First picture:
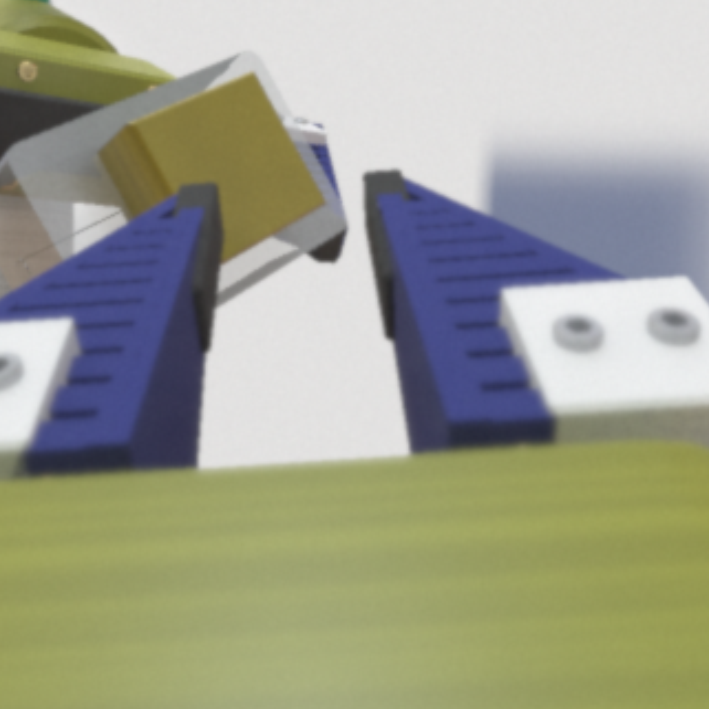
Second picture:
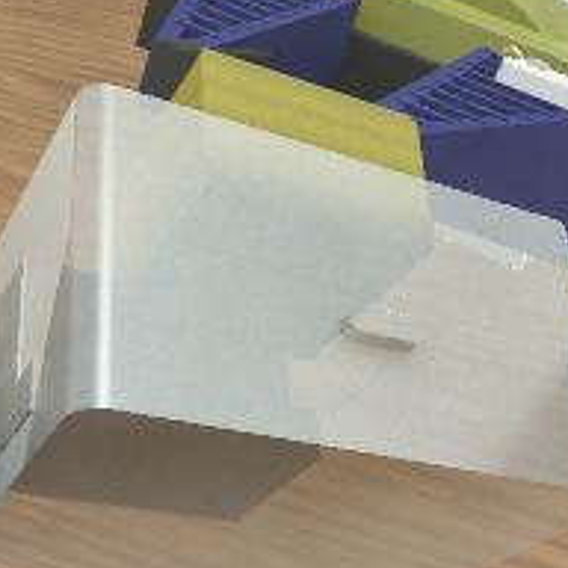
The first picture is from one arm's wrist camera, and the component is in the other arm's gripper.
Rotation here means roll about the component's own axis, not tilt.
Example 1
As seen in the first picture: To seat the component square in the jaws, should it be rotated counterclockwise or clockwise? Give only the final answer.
clockwise

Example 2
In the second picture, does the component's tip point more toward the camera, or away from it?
away

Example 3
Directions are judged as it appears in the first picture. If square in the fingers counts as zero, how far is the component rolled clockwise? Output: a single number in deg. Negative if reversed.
-31
